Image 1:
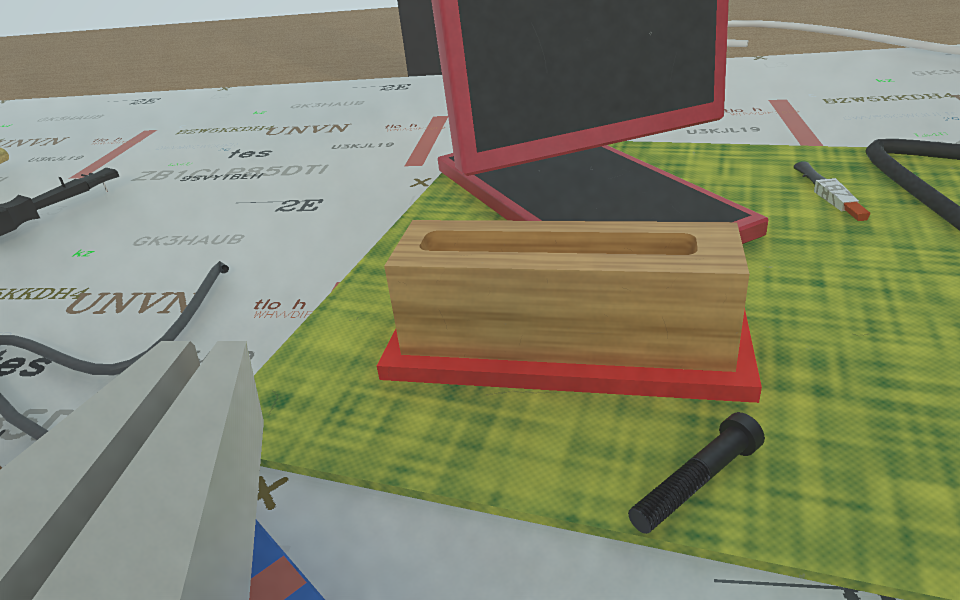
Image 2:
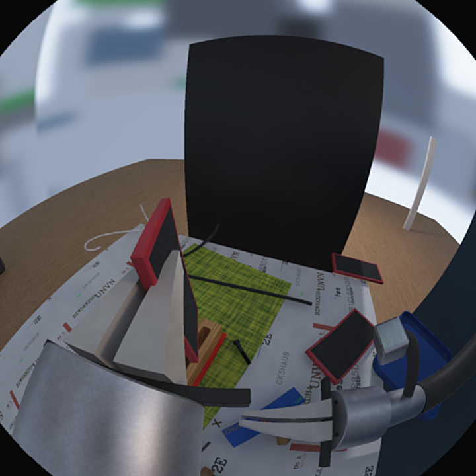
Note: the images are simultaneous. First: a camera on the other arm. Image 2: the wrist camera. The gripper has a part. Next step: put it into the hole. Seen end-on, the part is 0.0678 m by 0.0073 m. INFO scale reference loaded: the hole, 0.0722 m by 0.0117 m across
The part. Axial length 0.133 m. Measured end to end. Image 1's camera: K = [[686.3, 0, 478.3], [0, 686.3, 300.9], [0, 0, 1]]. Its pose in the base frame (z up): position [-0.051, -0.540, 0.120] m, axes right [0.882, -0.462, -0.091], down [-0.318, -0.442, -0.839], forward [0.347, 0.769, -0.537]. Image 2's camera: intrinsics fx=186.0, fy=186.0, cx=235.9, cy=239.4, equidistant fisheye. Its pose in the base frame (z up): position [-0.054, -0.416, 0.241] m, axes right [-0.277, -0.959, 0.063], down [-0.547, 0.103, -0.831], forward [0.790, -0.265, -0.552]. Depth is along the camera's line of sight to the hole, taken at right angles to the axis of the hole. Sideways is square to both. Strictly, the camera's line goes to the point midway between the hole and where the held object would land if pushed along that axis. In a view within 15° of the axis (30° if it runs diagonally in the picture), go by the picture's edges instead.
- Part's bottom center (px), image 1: (594, 144)
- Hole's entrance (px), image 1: (553, 242)
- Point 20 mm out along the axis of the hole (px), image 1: (551, 170)
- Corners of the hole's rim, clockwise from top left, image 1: (427, 230), (695, 233), (698, 255), (416, 250)
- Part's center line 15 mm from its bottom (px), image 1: (591, 79)
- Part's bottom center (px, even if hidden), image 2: (194, 333)
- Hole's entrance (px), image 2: (192, 350)
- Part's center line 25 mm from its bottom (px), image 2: (189, 321)
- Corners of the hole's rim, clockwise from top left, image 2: (203, 325), (211, 329), (180, 377), (171, 372)
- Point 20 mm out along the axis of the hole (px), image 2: (190, 343)
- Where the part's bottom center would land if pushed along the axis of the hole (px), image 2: (197, 343)
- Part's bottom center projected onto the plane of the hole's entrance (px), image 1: (594, 243)
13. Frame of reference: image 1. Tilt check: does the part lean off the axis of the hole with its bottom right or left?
Right
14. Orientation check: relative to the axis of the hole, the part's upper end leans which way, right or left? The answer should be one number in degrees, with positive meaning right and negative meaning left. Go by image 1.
-2
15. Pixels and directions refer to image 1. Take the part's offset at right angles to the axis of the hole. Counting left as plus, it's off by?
-10.4 mm
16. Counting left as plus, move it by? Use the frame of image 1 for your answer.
10.4 mm
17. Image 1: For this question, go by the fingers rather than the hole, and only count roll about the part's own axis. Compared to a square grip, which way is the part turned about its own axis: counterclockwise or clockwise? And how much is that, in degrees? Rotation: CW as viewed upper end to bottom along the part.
8 degrees counterclockwise
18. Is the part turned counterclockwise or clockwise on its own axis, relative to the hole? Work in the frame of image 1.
Counterclockwise
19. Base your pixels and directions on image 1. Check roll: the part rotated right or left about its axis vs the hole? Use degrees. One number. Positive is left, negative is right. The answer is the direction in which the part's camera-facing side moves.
-31
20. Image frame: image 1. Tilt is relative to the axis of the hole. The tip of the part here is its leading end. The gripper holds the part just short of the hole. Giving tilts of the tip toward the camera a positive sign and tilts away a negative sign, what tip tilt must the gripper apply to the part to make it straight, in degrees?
-5°
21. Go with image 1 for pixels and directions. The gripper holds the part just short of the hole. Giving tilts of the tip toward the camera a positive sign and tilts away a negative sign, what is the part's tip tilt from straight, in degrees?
+5°
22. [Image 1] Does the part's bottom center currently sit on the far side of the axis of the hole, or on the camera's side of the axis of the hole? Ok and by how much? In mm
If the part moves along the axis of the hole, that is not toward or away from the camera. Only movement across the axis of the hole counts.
1.4 mm to the camera's side
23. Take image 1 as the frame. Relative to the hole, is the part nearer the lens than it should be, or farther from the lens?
Nearer
